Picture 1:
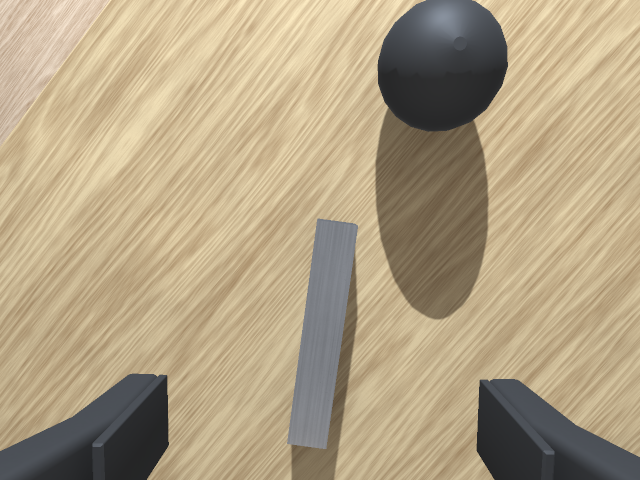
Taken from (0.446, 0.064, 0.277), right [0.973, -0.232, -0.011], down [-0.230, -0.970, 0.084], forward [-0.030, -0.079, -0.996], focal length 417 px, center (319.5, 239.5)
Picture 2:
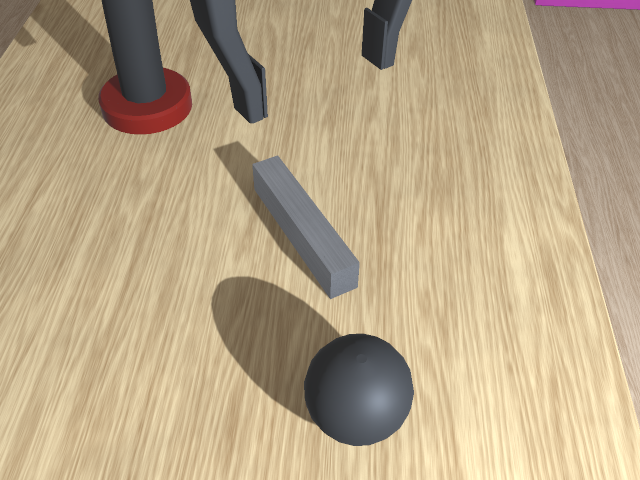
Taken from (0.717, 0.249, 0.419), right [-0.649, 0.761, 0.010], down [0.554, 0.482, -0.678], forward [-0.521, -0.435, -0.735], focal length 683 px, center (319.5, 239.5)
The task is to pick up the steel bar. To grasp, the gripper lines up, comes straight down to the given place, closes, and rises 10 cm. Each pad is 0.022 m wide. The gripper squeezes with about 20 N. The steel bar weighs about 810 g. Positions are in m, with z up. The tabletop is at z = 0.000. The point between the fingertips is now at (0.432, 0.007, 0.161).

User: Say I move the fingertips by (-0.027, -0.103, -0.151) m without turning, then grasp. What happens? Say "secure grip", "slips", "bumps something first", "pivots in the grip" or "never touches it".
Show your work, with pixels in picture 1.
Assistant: Open fingertips: (254, 452) and (386, 454)
Their height above the table: 0.010 m
Way in: clear.
Between the pads: nothing. They close 0.004 m to the side of it.
Answer: never touches it
